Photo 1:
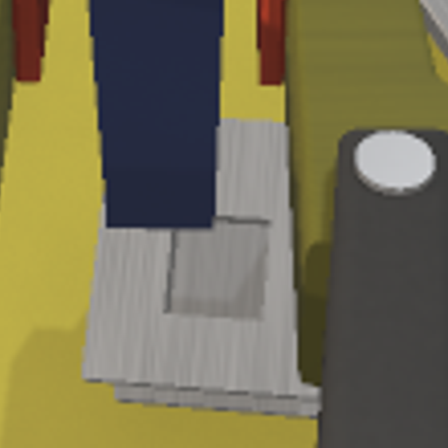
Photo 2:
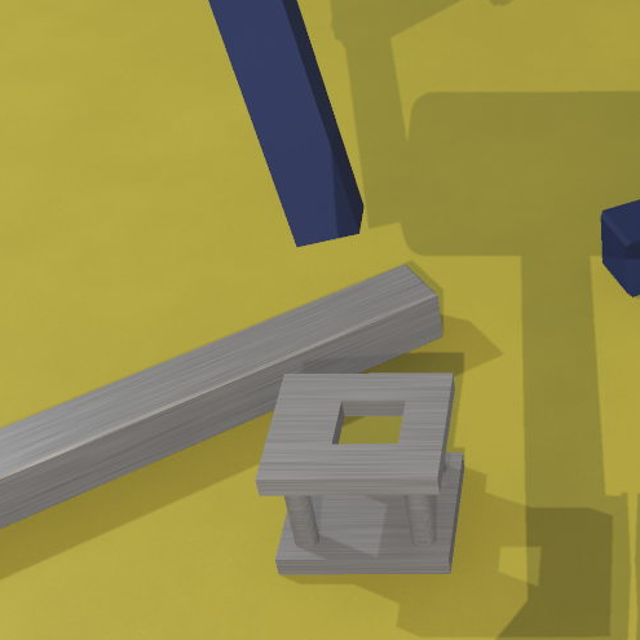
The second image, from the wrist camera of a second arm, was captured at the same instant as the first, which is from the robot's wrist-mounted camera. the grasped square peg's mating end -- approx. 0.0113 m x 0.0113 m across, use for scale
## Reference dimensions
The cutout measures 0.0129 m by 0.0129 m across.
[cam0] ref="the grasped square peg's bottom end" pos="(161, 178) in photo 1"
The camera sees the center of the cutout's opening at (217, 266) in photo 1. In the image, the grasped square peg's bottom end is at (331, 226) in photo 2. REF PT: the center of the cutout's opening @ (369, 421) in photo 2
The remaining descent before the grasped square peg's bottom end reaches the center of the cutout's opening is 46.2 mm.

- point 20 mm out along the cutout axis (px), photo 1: (194, 235)
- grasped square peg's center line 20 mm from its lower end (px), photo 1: (160, 97)
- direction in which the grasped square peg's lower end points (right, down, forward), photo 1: [-0.02, 0.59, 0.81]
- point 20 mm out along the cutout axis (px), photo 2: (355, 342)
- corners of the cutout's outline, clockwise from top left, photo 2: (341, 400), (405, 399), (397, 443), (331, 443)
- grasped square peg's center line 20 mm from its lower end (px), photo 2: (295, 122)
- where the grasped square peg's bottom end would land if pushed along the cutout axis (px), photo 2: (365, 420)
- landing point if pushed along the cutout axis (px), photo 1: (220, 259)
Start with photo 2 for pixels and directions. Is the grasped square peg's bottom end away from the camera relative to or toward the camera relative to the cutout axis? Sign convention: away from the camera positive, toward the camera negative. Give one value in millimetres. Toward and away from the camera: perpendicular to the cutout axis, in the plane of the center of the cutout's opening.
0.5
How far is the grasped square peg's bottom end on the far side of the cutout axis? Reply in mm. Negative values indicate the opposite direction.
0.5
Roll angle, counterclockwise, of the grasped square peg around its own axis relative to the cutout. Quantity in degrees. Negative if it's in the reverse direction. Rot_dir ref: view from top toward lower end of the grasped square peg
6
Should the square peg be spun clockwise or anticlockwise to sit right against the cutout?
clockwise
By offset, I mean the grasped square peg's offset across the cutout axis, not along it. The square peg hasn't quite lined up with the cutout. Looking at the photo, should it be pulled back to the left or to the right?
It should be pulled back to the right.
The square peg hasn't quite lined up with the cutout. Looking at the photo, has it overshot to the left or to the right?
It has overshot to the left.
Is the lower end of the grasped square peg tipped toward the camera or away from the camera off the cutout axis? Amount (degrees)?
10° toward
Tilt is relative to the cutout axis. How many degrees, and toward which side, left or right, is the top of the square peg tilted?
8 degrees, left
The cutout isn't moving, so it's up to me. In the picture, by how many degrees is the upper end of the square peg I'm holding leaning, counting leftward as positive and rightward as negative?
8°
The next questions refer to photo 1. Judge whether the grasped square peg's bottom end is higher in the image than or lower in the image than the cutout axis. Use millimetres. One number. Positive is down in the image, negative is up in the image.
-0.8
